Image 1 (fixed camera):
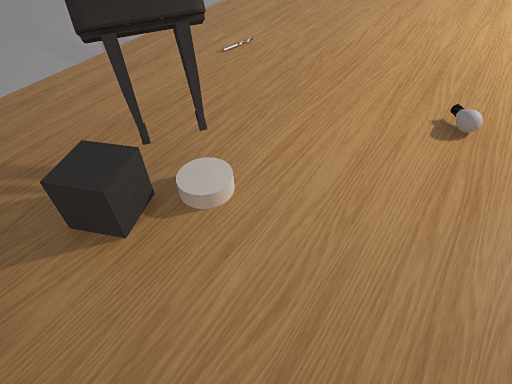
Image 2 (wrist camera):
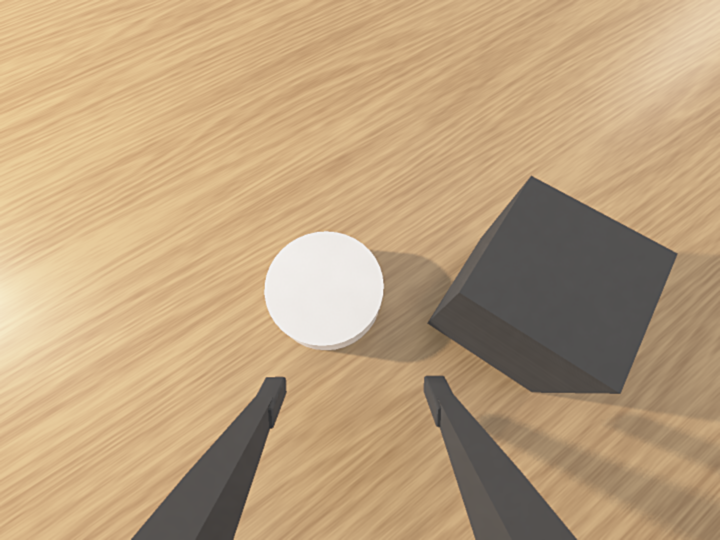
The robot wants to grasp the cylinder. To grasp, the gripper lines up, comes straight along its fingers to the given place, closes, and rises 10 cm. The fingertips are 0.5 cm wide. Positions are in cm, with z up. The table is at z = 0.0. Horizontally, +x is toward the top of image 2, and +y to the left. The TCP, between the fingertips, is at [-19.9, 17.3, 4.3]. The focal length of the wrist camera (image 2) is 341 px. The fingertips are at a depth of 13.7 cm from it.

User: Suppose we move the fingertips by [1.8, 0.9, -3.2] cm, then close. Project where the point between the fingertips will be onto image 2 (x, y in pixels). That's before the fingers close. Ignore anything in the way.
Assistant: [337, 347]

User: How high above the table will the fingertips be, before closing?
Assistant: 1.2 cm

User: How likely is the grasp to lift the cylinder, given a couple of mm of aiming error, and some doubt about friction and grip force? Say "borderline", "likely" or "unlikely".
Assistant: unlikely

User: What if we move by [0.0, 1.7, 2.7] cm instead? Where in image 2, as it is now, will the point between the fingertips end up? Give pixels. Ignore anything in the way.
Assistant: [303, 383]

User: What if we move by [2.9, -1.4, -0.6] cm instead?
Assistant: [386, 316]

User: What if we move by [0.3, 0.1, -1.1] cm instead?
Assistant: [353, 377]

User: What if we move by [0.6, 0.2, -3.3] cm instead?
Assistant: [352, 372]
